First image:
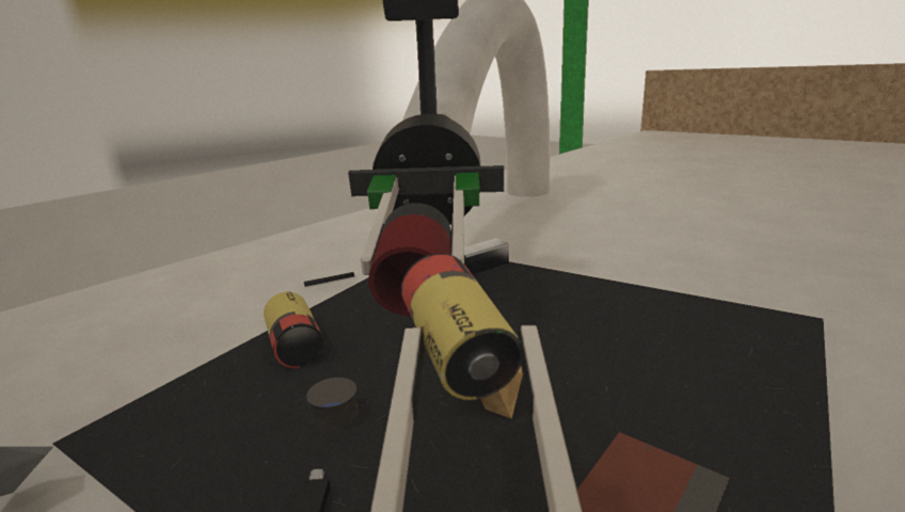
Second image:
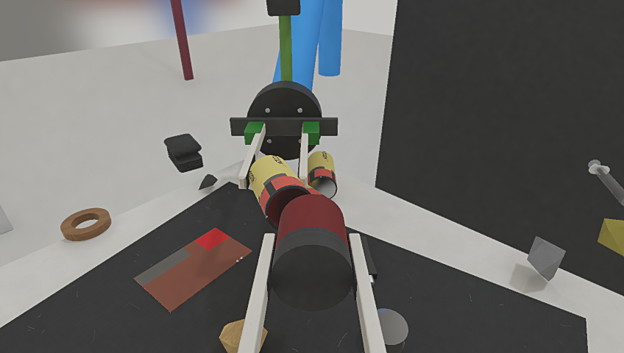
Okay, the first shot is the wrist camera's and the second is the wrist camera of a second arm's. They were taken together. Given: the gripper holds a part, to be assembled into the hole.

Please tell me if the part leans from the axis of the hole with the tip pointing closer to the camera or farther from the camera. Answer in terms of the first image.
Farther
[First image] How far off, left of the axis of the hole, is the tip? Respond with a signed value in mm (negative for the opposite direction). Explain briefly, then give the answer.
Tip at (435, 284), hole at (409, 283)
Gap along the axis ≈ 9.0 mm
Pushed straight in, it lands at (436, 274)
Its miss has a component of 25.7 px right
Scale that way ≈ 2.05 px/mm
Offset = 25.7 / 2.05 = 12.5 mm
So: -12.5
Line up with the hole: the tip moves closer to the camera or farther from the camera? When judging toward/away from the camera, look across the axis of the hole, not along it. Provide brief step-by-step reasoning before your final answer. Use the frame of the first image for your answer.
The first image: tip at (435, 284), hole at (409, 283)
The second image: tip at (290, 209), hole at (312, 223)
Let g be the gap along the axis, d the offset away from the first image's camera, and s the offset to the right in the first image
s ≈ 12.5 mm
In the first image it looks -1.4 mm out along the axis: 0.54 g + 0.84 d - 0.04 s = -1.4
In the second image it looks 8.5 mm out along the axis: 0.51 g - 0.85 d - 0.15 s = 8.5
Solving: g = 9.0 mm, d = -6.8 mm
So: Farther
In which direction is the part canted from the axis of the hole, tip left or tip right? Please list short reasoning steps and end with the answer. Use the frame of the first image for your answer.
Tip at (435, 284)
50 mm back along its center line: (472, 347)
If it were straight, that would be at (429, 353)
The difference has a component of 42.5 px right
At about 2.59 px/mm, that's 42.5 / 2.59 = 16.4 mm
Its tail end leans asin(16.4 / 50) = 19° that way, so its tip points left
So: Left
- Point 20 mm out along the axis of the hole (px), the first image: (405, 306)
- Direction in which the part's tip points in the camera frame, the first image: [-0.32, -0.45, 0.84]
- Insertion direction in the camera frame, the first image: [0.02, -0.48, 0.88]
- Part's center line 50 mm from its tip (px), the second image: (272, 180)
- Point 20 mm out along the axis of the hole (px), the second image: (312, 207)
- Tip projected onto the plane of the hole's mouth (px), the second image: (290, 216)
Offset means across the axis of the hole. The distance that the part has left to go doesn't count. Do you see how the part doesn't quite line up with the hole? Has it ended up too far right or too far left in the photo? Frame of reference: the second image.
It's ended up too far left.
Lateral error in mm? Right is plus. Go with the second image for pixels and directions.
-13.8 mm
